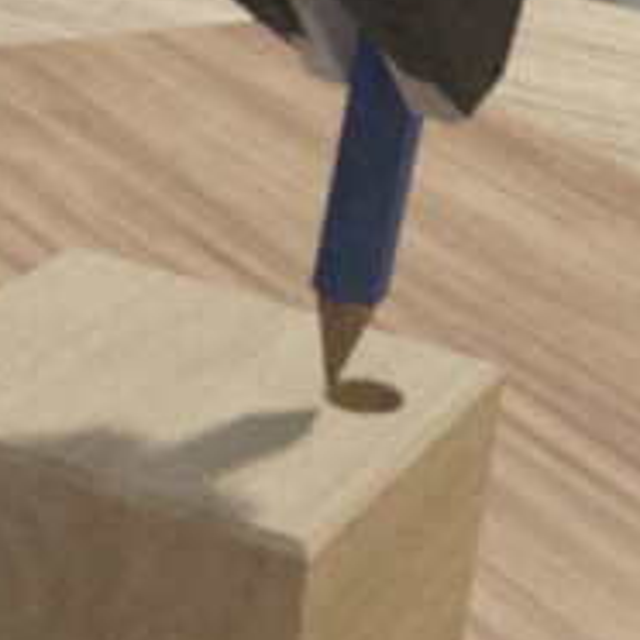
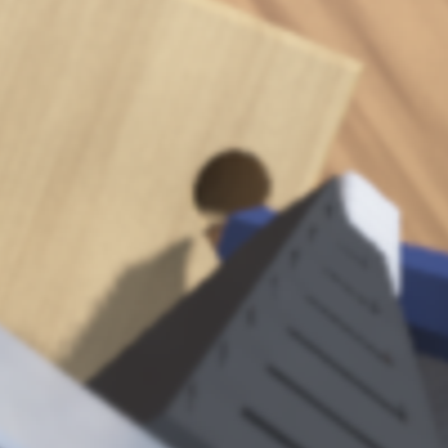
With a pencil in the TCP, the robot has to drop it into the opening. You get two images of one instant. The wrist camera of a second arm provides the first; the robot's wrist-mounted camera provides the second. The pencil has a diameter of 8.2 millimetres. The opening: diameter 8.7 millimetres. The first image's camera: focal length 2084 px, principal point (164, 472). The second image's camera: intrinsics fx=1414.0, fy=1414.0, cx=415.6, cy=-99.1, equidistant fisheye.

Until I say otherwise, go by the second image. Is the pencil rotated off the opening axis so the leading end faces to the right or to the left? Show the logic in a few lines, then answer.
Leading end at (206, 231)
30 mm back along its center line: (354, 278)
If it were straight, that would be at (330, 315)
The difference has a component of 26.2 px to the right
At about 10.83 px/mm, that's 26.2 / 10.83 = 2.4 mm
Its tail end leans asin(2.4 / 30) = 5° that way, so its leading end points to the left
So: Left
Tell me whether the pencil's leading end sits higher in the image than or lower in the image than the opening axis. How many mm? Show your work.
Leading end at (206, 231), opening at (232, 191)
Gap along the axis ≈ 2.3 mm
Pushed straight in, it lands at (199, 226)
Its miss has a component of 31.1 px toward the bottom of the picture
Scale that way ≈ 9.21 px/mm
Offset = 31.1 / 9.21 = 3.4 mm
So: 3.4 mm lower
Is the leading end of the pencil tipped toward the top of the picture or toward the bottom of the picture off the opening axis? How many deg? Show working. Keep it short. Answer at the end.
Leading end at (206, 231)
30 mm back along its center line: (354, 278)
If it were straight, that would be at (330, 315)
The difference has a component of 31.8 px toward the top of the picture
At about 11.16 px/mm, that's 31.8 / 11.16 = 2.8 mm
Its tail end leans asin(2.8 / 30) = 5° that way, so its leading end points toward the bottom of the picture
So: 5° down
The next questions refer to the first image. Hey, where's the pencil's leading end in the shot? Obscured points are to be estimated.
(329, 386)
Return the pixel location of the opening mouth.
(363, 395)
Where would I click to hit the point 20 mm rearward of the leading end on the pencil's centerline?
(366, 204)
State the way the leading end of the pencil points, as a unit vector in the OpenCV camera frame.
[-0.15, 0.91, 0.39]
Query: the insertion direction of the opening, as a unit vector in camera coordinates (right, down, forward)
[-0.07, 0.88, 0.47]
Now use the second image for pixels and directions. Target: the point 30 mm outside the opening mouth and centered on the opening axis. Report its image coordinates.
(358, 264)
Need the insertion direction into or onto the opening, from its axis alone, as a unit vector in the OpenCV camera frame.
[-0.48, -0.03, 0.88]
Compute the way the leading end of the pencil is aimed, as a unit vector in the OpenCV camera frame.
[-0.54, 0.07, 0.84]
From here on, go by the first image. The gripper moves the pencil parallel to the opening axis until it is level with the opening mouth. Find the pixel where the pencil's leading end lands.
(327, 405)
